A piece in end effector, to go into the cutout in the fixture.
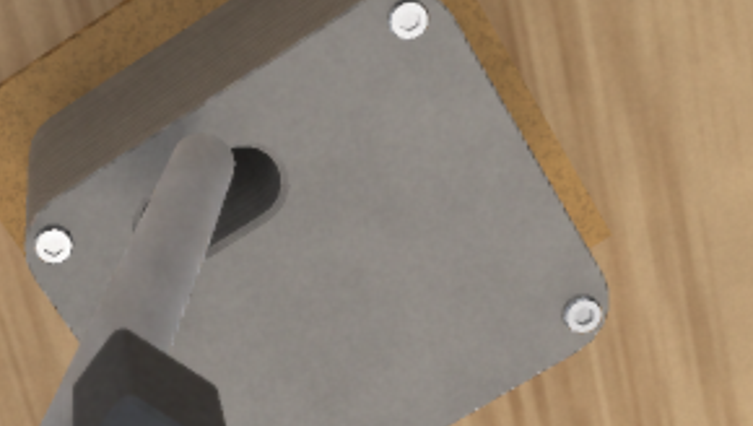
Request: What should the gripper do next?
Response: Tilt the piece's back end 12 degrees right, pivoting on its leading end. Roll it 41 degrees clockwise, as seen from its back end. Shift the piece 0.2 cm right and 0.8 cm to the far side. Then slide it straight in.
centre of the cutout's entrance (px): (210, 206)
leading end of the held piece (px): (189, 201)
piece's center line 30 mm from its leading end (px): (153, 287)
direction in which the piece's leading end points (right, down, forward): [0.21, -0.41, 0.89]
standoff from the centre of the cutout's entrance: 2.1 cm
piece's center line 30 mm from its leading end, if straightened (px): (209, 276)
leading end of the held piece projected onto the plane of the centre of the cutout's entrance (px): (178, 159)
